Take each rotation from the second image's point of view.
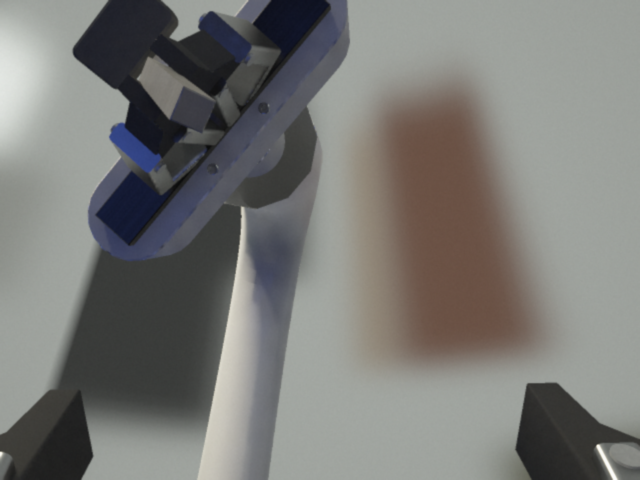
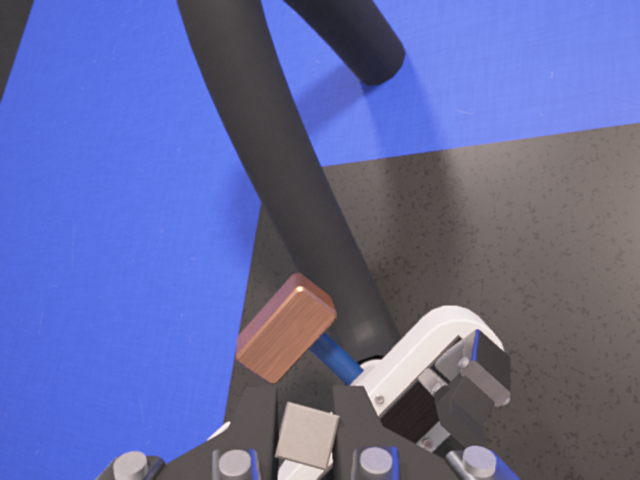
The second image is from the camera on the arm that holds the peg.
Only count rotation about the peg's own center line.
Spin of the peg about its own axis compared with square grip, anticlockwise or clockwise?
clockwise

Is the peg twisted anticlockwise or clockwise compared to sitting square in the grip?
clockwise

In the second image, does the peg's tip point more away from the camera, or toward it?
away
